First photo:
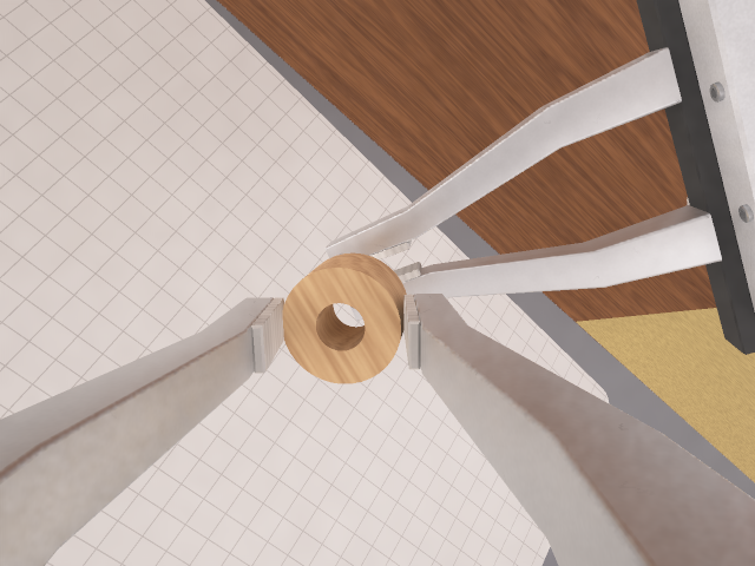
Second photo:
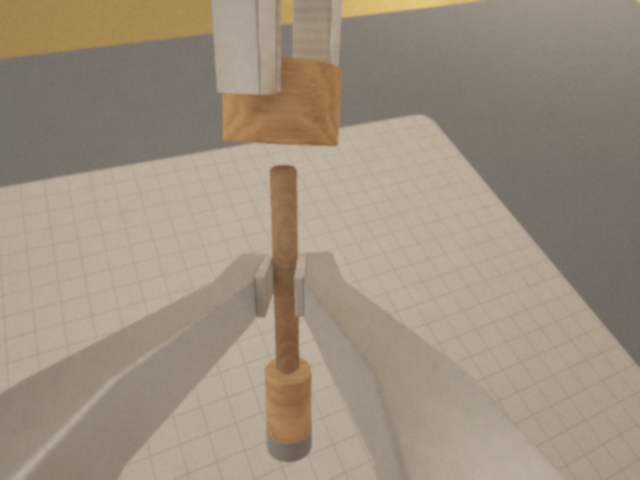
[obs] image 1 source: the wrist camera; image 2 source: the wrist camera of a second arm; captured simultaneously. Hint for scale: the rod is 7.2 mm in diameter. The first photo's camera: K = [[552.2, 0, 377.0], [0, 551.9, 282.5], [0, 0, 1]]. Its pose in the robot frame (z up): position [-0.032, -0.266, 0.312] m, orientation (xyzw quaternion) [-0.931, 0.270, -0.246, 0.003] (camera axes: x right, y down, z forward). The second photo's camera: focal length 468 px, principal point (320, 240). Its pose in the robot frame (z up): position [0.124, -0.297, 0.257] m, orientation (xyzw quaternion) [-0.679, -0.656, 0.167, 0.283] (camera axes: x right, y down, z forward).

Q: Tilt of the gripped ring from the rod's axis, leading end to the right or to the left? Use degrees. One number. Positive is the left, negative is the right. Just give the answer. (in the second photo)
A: 3
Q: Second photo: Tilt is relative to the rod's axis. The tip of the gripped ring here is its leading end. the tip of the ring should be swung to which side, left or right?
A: right
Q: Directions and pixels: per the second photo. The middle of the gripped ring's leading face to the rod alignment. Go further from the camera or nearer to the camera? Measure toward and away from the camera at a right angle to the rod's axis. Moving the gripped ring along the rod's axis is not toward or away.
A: Nearer
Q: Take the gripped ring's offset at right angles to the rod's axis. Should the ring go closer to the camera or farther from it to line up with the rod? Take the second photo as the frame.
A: Closer
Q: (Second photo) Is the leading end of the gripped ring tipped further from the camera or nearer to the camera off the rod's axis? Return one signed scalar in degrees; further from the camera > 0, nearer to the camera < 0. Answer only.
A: -9
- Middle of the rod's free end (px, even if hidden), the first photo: (358, 297)
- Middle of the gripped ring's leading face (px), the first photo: (354, 305)
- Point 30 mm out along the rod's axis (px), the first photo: (356, 329)
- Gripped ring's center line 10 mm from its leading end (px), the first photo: (347, 316)
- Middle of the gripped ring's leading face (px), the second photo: (281, 143)
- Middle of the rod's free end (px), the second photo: (283, 167)
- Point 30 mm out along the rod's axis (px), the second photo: (280, 42)
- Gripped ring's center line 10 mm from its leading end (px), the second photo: (282, 103)
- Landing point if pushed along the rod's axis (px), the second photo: (281, 166)
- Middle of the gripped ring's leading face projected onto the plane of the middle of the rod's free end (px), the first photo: (355, 300)
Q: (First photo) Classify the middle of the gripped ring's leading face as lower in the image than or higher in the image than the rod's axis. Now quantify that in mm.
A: 0.9 mm lower
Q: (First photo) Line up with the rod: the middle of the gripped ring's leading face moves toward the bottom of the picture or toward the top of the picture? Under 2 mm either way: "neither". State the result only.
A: neither
